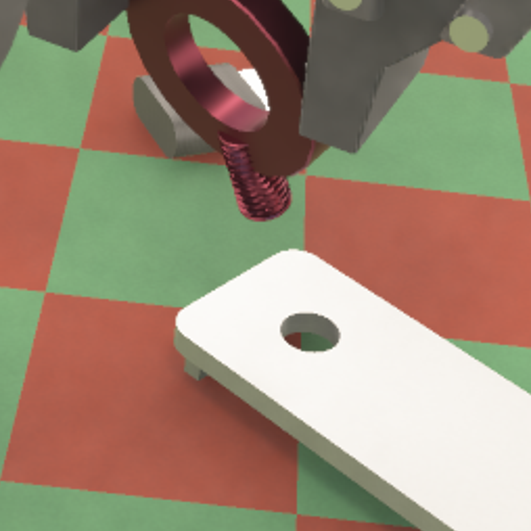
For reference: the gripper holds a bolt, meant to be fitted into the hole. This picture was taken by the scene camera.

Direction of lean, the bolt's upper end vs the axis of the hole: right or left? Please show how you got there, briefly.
Tip at [265, 203]
30 mm back along its center line: [221, 39]
If it were straight, that would be at [291, 20]
The difference has a component of 65.5 px left
At about 7.59 px/mm, that's 65.5 / 7.59 = 8.6 mm
Its upper end leans asin(8.6 / 30) = 17° that way, so its tip points right
Final answer: Left
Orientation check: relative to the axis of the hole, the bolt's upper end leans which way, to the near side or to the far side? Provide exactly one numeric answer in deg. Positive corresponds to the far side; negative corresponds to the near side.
-10
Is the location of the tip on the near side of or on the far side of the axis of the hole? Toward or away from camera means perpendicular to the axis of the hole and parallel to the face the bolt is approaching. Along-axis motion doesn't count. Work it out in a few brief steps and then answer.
Tip at [265, 203], hole at [310, 332]
Gap along the axis ≈ 18.8 mm
Pushed straight in, it lands at [251, 306]
Its miss has a component of 16.0 px to the far side
Scale that way ≈ 4.38 px/mm
Offset = 16.0 / 4.38 = 3.7 mm
Final answer: Far side
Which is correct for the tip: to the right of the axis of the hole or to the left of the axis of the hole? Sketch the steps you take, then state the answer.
Tip at [265, 203], hole at [310, 332]
Gap along the axis ≈ 18.8 mm
Pushed straight in, it lands at [251, 306]
Its miss has a component of 62.3 px left
Scale that way ≈ 6.82 px/mm
Offset = 62.3 / 6.82 = 9.1 mm
Final answer: Left
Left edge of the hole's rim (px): [280, 327]
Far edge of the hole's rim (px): [312, 312]
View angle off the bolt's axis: 47°
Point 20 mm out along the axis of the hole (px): [328, 221]
